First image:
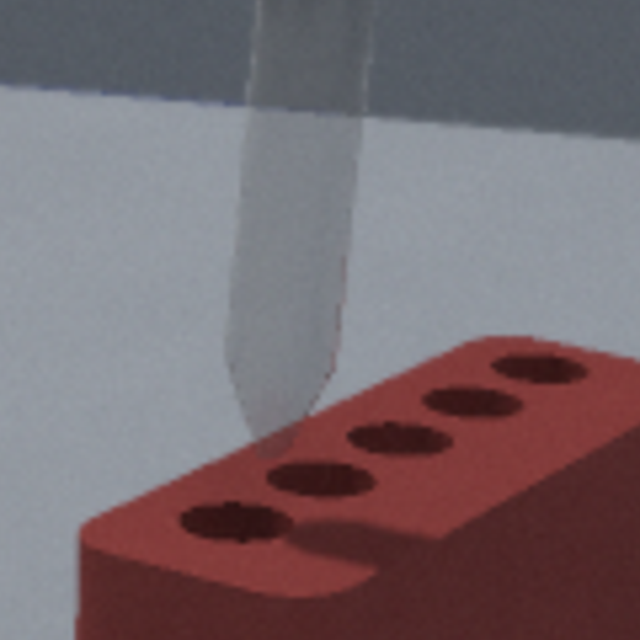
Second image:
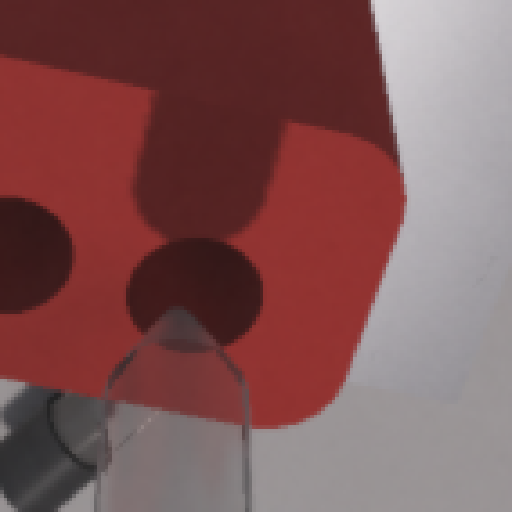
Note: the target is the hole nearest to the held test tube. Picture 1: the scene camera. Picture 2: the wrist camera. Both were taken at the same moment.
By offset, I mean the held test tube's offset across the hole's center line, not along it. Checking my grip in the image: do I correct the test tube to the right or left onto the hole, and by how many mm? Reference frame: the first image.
Left, 3.2 mm
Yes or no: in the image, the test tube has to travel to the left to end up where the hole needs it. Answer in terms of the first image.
Yes
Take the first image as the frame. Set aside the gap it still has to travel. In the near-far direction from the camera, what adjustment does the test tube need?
Move it nearer the camera.
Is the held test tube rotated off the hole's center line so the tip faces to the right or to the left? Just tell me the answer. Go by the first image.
Left
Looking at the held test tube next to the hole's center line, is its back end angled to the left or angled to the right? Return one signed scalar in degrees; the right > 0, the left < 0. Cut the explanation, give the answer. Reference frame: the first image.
+3
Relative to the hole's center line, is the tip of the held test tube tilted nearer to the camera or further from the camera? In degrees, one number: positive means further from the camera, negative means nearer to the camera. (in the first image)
+1
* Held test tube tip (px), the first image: [270, 454]
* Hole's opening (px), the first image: [236, 522]
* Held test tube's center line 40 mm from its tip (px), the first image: [309, 69]
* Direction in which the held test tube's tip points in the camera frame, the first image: [-0.12, 0.92, 0.38]
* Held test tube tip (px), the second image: [177, 323]
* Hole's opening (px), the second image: [195, 296]
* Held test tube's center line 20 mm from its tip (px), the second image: [174, 490]
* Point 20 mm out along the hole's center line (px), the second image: [194, 463]
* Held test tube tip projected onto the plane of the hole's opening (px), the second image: [178, 268]
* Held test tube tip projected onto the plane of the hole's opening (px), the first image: [267, 521]
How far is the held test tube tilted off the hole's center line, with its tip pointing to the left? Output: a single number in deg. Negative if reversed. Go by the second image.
0
